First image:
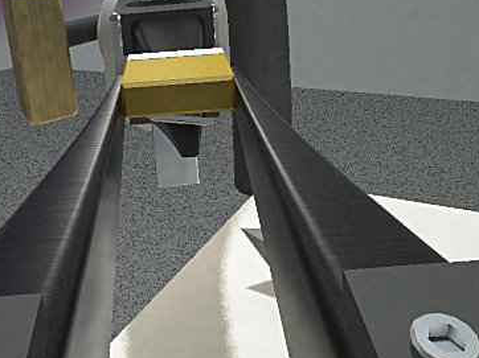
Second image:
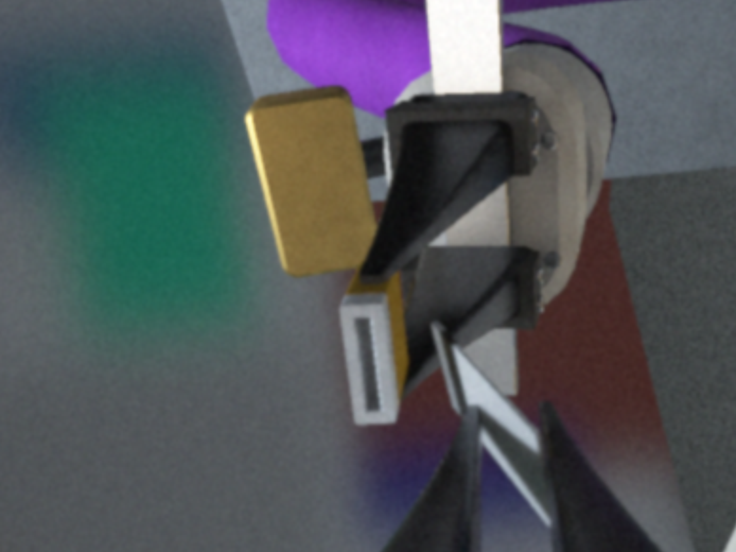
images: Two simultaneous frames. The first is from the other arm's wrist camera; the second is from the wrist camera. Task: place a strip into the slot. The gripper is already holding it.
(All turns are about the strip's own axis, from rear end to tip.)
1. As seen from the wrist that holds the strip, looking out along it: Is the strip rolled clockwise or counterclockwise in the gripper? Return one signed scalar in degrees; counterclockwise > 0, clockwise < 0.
9.2
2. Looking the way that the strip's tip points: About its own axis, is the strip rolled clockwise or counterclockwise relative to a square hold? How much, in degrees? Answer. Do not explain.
Counterclockwise, 9.2 degrees
